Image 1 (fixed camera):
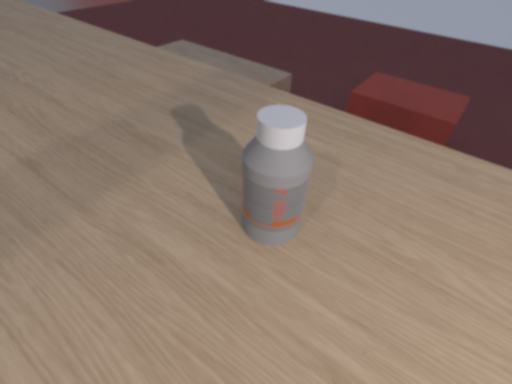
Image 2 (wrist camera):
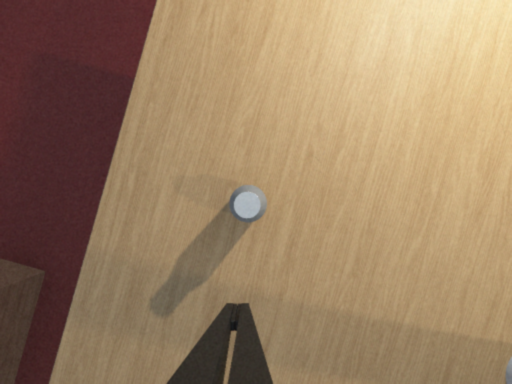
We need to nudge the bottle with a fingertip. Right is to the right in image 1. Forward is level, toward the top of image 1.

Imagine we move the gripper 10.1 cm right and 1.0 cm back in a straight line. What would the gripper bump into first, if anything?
Nothing
